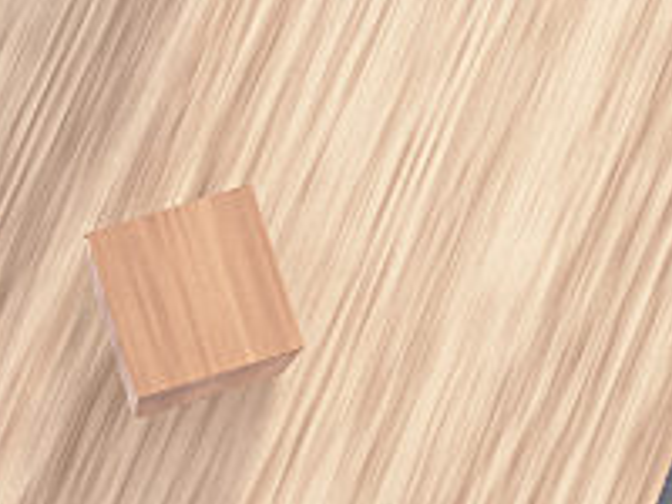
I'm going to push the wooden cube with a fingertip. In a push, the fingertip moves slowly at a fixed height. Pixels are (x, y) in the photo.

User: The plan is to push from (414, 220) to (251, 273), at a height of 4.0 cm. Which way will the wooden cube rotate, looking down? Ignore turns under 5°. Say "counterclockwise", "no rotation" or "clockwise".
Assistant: no rotation
